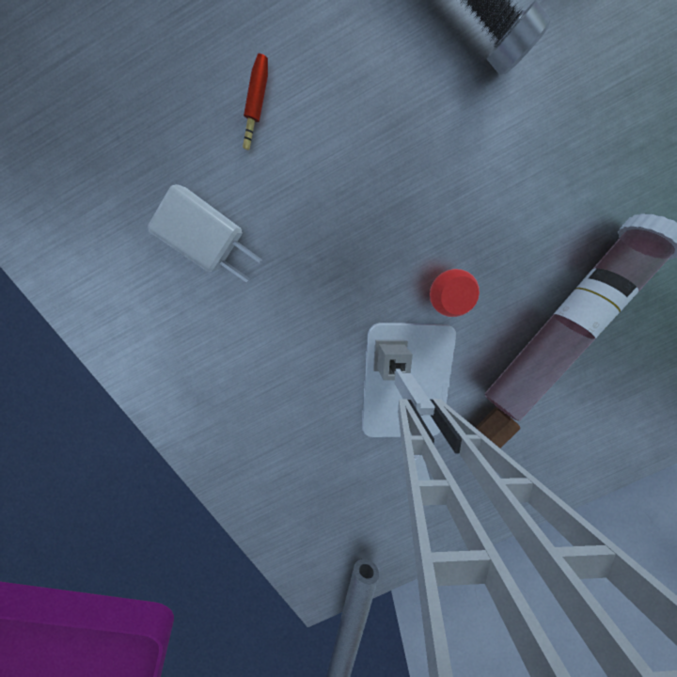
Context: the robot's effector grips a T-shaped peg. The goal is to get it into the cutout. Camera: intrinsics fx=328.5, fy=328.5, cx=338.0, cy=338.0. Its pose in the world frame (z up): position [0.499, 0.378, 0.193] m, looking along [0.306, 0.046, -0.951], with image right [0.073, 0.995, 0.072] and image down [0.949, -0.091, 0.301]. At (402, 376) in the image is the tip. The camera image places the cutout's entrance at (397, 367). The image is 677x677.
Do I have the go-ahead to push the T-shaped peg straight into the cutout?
Yes. It's lined up and straight, so slide it straight in.

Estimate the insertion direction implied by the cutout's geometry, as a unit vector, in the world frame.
[0.00, 0.00, -1.00]

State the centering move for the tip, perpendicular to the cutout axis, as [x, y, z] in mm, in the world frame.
[-0.4, 0.1, 0.0]

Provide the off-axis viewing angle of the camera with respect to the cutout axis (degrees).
27°

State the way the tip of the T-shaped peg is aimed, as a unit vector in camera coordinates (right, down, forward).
[-0.07, -0.30, 0.95]

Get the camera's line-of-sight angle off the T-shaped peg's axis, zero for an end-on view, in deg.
28°

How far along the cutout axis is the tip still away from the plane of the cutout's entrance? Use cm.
1.12 cm

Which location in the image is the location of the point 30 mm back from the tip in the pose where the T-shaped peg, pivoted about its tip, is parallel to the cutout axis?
(419, 403)

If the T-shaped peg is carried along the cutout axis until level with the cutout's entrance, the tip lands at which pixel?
(397, 368)
